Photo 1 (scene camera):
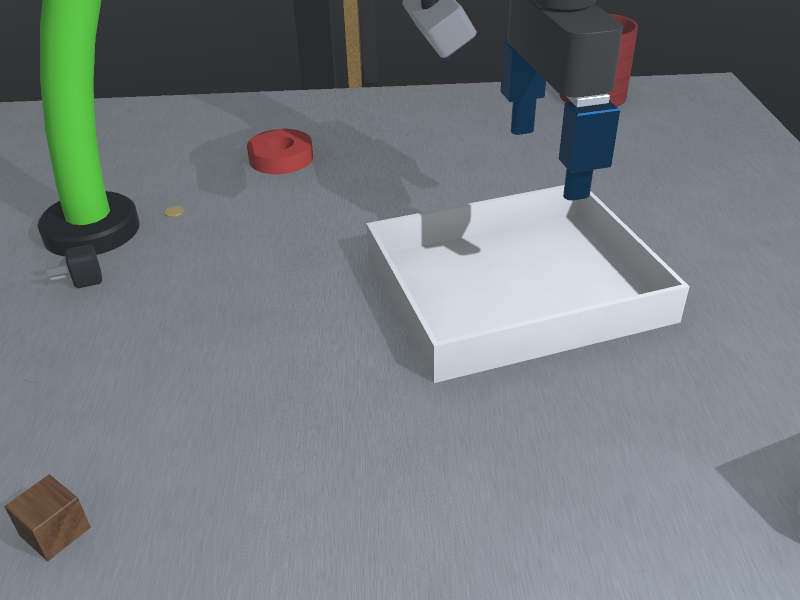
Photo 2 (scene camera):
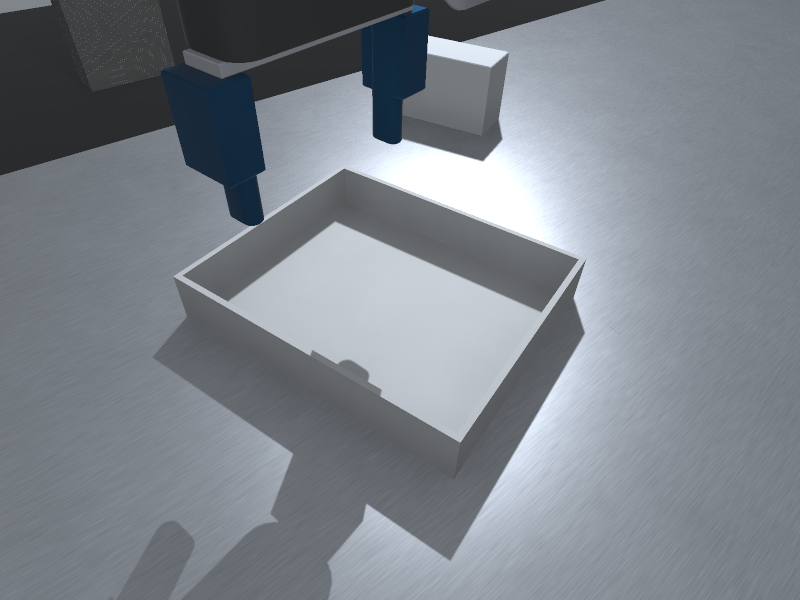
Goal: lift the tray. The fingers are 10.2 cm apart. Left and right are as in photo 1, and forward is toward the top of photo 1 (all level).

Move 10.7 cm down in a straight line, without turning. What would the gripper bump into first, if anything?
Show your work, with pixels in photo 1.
Path of the gripper's tip: [547, 161] to [536, 269]
Height above the table: 10.5 cm to -0.1 cm
After 9.5 cm, a finger hits the tray at [507, 198].
Answer: The tray
